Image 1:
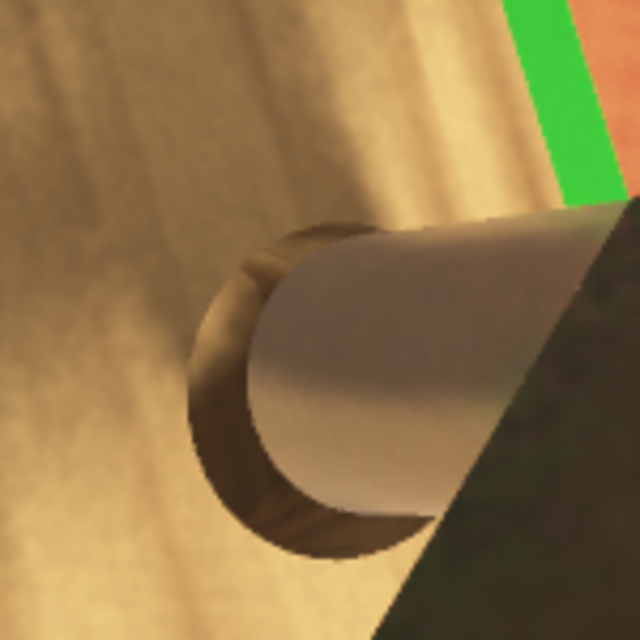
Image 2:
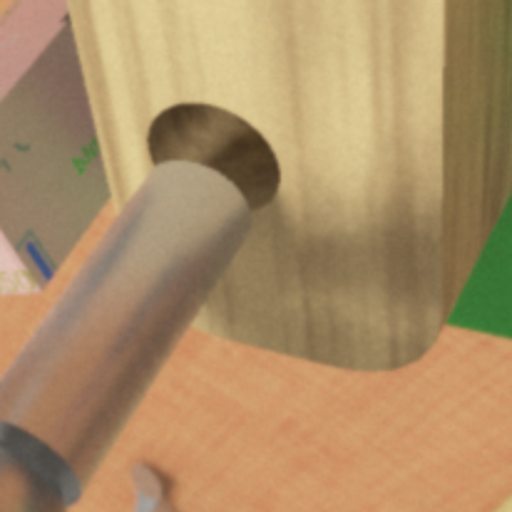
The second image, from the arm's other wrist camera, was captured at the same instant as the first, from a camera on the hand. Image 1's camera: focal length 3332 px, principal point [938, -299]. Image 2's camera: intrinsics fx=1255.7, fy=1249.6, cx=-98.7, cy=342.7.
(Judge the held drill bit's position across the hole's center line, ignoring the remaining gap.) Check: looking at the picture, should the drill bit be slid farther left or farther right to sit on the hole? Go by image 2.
Farther left
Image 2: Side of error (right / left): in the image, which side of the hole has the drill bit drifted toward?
Right
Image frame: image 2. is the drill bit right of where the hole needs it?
yes
